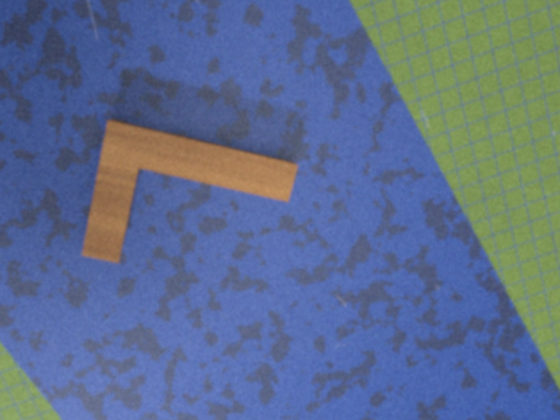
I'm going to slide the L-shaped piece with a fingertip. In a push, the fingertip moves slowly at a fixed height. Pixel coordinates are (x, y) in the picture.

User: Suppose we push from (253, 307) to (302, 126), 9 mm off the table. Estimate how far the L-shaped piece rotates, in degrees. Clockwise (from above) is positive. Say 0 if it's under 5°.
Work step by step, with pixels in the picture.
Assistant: In the picture, it goes mostly up.
The center of mass is at (168, 176).
The push's line passes right of the center of mass.
Pushing up, right of the center of mass, turns it counterclockwise.
Answer: -29
